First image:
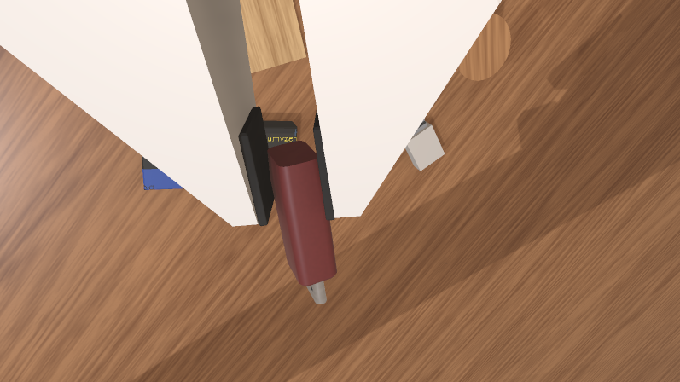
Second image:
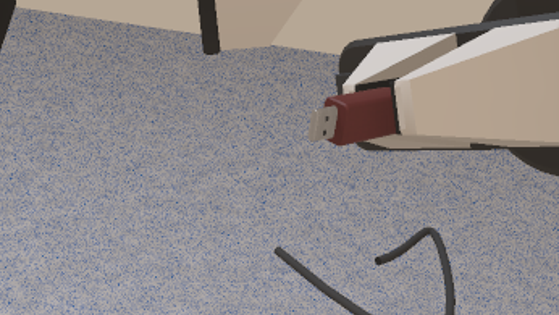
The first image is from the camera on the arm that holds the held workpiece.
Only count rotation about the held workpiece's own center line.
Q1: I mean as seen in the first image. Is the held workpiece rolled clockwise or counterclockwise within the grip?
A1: counterclockwise
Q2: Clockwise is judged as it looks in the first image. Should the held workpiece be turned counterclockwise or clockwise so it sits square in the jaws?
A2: clockwise
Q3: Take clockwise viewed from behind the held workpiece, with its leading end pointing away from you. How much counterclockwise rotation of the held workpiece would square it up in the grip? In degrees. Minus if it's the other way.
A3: -23
